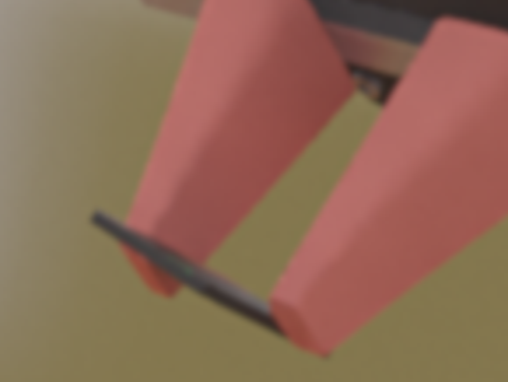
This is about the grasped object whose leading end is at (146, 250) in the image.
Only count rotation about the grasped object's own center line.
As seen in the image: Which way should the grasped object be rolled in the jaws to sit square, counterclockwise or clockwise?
counterclockwise

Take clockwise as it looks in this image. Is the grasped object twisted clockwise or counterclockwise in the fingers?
clockwise

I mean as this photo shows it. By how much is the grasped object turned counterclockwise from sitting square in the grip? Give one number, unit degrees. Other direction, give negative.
-10.2
